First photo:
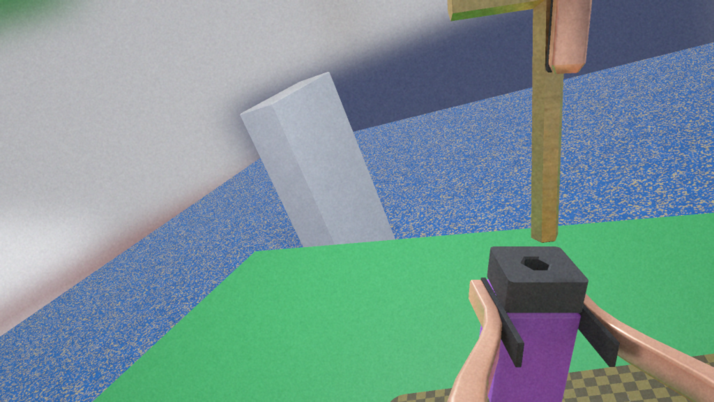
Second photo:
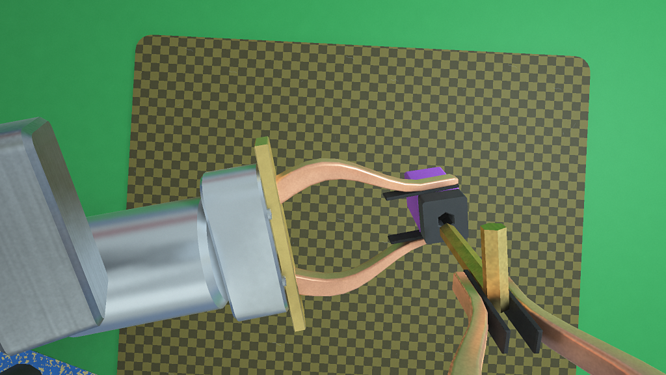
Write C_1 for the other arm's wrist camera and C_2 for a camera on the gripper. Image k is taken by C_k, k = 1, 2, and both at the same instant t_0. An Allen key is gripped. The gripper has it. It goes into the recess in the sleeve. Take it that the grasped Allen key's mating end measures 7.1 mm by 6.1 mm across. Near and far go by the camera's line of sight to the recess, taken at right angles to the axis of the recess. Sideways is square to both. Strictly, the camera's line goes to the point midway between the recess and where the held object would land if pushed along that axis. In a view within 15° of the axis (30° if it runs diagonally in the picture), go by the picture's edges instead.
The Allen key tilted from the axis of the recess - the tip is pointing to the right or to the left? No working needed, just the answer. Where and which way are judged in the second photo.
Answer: right

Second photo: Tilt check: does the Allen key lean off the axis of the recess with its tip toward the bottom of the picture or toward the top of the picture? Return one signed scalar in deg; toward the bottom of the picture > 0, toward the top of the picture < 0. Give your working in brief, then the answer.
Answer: Tip at [446, 230]
50 mm back along its center line: [484, 280]
If it were straight, that would be at [490, 299]
The difference has a component of 18.8 px toward the top of the picture
At about 2.7 px/mm, that's 18.8 / 2.7 = 7.0 mm
Its back end leans asin(7.0 / 50) = 8° that way, so its tip points toward the bottom of the picture
Answer: 8
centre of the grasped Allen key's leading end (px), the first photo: [544, 237]
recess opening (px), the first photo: [536, 263]
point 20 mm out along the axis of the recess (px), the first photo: [547, 196]
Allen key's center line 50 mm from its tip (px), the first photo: [548, 42]
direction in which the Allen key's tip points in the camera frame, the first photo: [0.14, 0.90, 0.41]
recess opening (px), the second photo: [445, 220]
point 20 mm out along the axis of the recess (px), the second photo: [459, 241]
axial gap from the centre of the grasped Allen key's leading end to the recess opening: 9.1 mm
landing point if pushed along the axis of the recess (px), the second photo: [441, 221]
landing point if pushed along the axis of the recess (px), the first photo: [539, 267]
